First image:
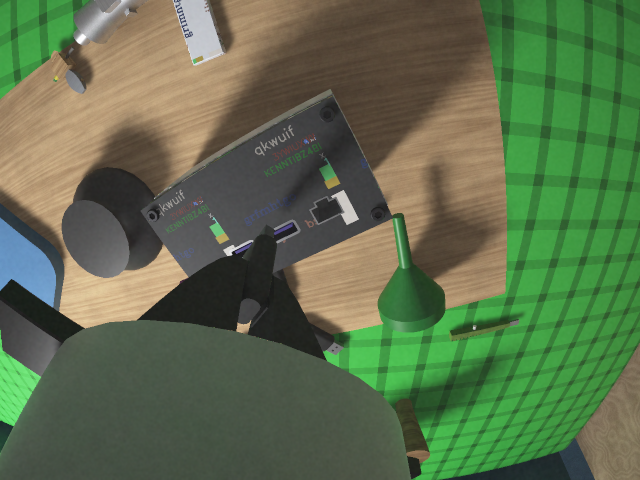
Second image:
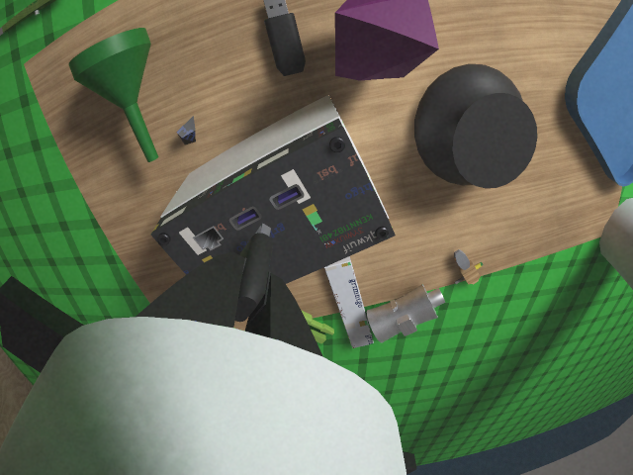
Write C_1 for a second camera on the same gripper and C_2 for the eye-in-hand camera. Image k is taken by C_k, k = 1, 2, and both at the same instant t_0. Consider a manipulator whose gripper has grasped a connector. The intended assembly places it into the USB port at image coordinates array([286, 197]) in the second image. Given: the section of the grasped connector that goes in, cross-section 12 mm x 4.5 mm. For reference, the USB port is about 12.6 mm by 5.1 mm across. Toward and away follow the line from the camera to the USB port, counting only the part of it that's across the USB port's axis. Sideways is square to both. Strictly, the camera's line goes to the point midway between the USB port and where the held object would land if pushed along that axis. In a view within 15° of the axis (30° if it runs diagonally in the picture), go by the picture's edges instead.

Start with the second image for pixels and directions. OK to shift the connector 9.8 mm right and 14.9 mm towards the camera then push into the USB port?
Not yet. Tilt the connector's rear end 2 deg right and 3 deg away from the camera, pivoting on its tip. Roll it 26 deg clockwise, as seen from its rear end. Then make that move, and guide it straight in.
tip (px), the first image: (263, 236)
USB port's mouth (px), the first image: (244, 251)
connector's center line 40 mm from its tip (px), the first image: (249, 295)
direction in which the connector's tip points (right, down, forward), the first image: [-0.02, -0.50, 0.86]
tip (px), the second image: (259, 235)
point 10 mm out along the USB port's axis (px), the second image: (286, 207)
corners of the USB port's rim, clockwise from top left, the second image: (271, 198), (296, 186), (302, 195), (277, 207)
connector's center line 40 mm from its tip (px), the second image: (245, 293)
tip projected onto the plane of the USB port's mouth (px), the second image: (261, 222)
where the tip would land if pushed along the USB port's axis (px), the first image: (267, 226)

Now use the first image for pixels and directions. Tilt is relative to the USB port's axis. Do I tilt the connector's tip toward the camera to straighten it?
No.

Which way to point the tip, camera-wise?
Away from the camera.

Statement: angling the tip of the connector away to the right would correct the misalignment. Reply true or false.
true

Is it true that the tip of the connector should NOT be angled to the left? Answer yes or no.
yes
